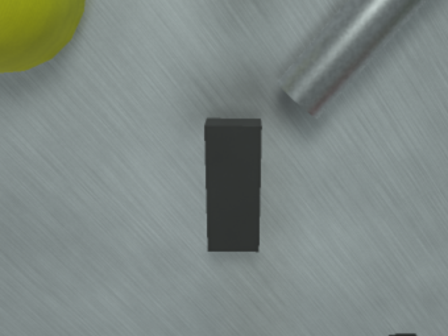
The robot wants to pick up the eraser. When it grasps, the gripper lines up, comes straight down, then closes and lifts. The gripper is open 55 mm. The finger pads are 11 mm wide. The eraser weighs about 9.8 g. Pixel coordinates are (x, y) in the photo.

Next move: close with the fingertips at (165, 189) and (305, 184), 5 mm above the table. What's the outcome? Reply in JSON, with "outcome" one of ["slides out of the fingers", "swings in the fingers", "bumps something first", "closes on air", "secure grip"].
{"outcome": "secure grip"}
